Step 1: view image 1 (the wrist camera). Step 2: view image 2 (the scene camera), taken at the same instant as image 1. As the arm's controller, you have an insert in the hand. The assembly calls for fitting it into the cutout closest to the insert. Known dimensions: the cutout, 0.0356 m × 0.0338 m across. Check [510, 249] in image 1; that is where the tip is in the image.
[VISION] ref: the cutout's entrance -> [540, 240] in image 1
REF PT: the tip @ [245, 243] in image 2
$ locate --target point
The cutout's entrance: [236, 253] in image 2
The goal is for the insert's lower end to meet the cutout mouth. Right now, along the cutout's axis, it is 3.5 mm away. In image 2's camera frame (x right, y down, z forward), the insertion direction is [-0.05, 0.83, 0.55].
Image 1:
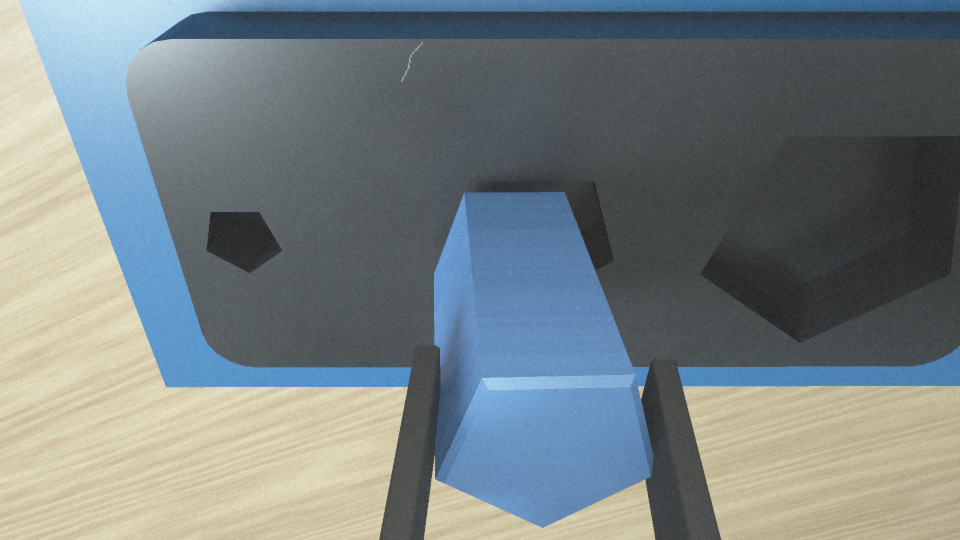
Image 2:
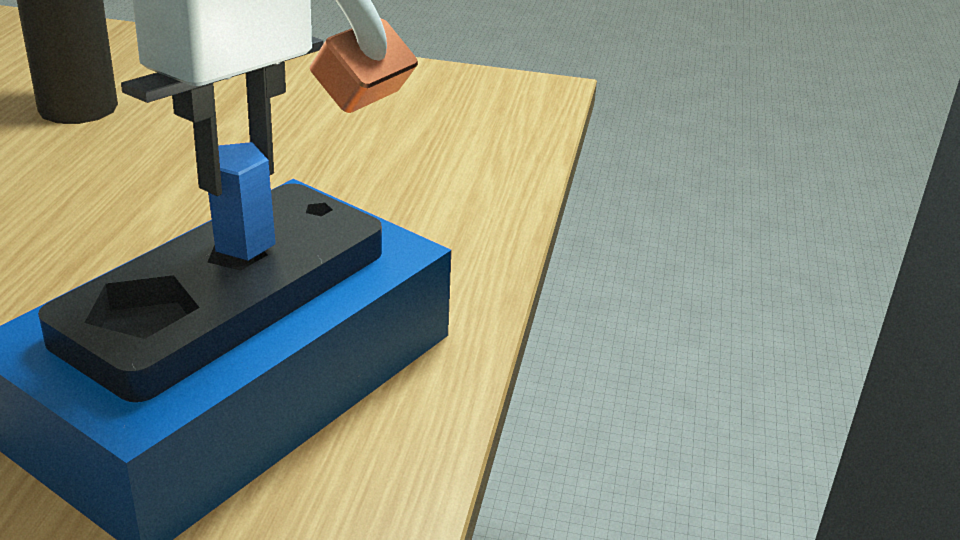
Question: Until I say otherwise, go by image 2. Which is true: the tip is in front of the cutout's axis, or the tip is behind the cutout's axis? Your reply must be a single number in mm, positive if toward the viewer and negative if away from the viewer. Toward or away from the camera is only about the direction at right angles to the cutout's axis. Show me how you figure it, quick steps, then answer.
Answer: Image 2: tip at [245, 243], cutout at [236, 253]
Image 1: tip at [510, 249], cutout at [540, 240]
Let g be the gap along the axis, d the offset away from image 2's camera, and s the offset to the right in image 2
s ≈ 5.2 mm
In image 2 it looks 5.5 mm out along the axis: 0.84 g + 0.54 d = 5.5
In image 1 it looks -7.0 mm across the axis (right is positive): -0.77 d - 0.64 s = -7.0
Solving: g = 3.5 mm, d = 4.8 mm
Answer: -4.8
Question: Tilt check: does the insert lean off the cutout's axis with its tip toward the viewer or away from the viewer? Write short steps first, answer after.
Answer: If it were straight, the insert would be seen about 58° from end-on
It's seen about 54° from end-on
Its rear end leans 58 - 54 = 4° toward the viewer, so its tip points away from the viewer
Answer: away
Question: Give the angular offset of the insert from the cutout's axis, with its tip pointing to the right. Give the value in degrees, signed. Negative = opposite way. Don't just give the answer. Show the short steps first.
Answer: Tip at [245, 243]
50 mm back along its center line: [237, 172]
If it were straight, that would be at [238, 169]
The difference has a component of 1.6 px to the left
At about 1.8 px/mm, that's 1.6 / 1.8 = 0.9 mm
Its rear end leans asin(0.9 / 50) = 1° that way, so its tip points to the right
Answer: 1
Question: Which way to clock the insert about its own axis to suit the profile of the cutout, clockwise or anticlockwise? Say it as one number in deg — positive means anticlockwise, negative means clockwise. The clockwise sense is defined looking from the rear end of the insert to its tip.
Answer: 2
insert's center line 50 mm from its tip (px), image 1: [541, 405]
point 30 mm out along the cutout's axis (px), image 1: [552, 322]
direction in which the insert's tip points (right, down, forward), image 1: [-0.06, -0.54, 0.84]
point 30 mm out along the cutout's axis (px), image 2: [232, 209]
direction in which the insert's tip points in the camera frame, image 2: [-0.05, 0.79, 0.61]
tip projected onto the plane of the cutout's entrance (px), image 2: [245, 248]
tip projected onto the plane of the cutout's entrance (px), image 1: [510, 240]
